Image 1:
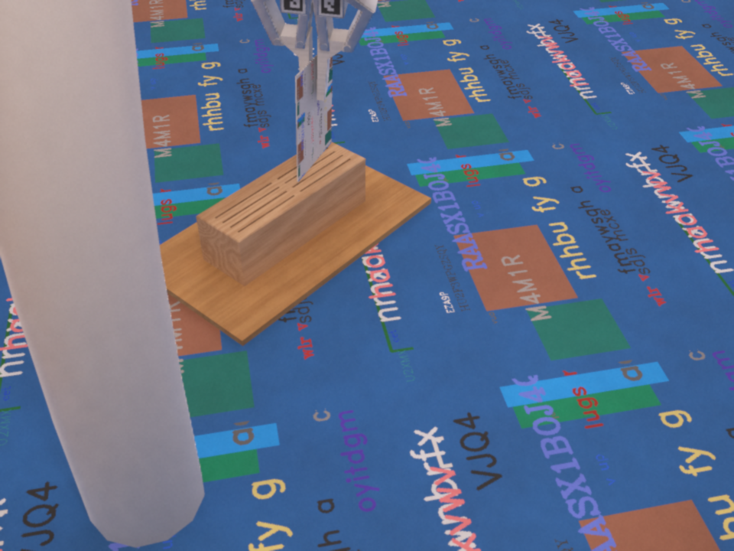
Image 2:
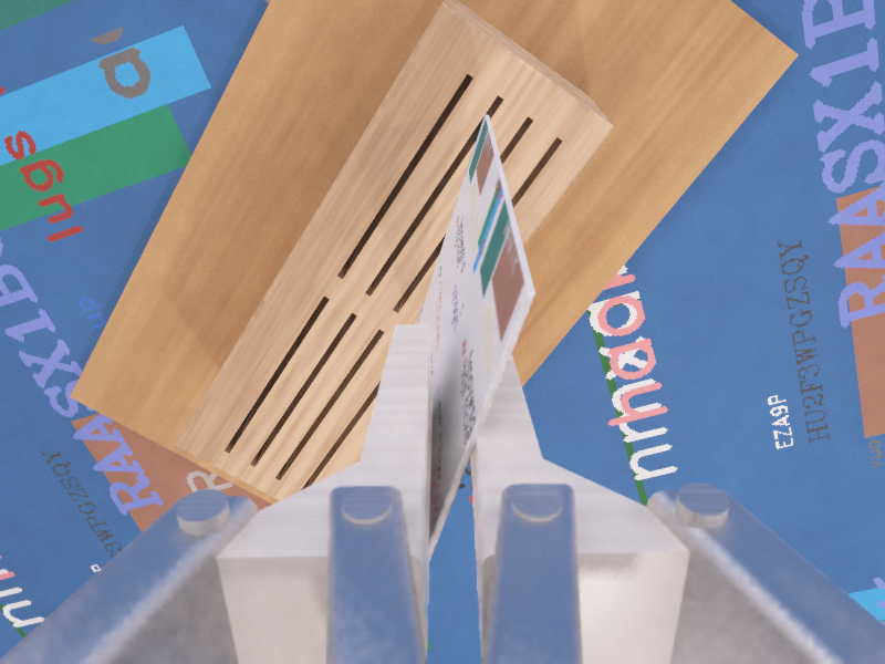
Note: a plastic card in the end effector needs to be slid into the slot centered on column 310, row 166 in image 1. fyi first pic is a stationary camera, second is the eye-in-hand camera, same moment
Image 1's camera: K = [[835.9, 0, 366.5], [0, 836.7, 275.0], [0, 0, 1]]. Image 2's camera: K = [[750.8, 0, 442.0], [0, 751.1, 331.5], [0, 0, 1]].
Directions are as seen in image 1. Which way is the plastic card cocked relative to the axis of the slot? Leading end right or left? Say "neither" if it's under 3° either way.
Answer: neither
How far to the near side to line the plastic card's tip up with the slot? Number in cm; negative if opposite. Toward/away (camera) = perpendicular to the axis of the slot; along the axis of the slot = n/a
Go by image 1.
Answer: -0.58
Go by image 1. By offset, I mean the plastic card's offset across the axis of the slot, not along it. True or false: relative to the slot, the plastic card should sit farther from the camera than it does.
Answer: True
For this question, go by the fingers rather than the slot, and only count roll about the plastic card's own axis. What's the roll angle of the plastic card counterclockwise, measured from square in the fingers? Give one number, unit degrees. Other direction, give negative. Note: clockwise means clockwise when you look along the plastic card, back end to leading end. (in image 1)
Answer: -18
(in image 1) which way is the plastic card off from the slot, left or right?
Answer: right
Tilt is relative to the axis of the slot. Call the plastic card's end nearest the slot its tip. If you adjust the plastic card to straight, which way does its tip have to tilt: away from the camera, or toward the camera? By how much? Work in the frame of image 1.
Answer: Toward the camera, 2 degrees
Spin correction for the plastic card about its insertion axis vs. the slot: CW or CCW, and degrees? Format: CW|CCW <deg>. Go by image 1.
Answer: CW 17
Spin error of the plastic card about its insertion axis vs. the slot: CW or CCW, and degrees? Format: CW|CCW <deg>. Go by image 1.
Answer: CCW 17
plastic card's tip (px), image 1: (314, 161)
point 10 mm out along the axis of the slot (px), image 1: (310, 155)
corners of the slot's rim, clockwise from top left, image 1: (285, 182), (333, 151), (335, 152), (286, 183)
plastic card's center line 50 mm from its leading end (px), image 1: (314, 103)
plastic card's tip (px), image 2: (447, 236)
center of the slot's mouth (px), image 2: (430, 202)
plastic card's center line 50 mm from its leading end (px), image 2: (449, 347)
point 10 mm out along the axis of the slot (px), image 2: (427, 215)
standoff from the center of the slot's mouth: 0.83 cm
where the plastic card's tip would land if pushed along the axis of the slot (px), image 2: (448, 224)
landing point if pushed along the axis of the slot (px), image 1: (315, 171)
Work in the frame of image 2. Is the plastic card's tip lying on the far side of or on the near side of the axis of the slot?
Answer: far side
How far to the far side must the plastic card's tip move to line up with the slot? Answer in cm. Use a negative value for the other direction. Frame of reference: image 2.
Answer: -0.43
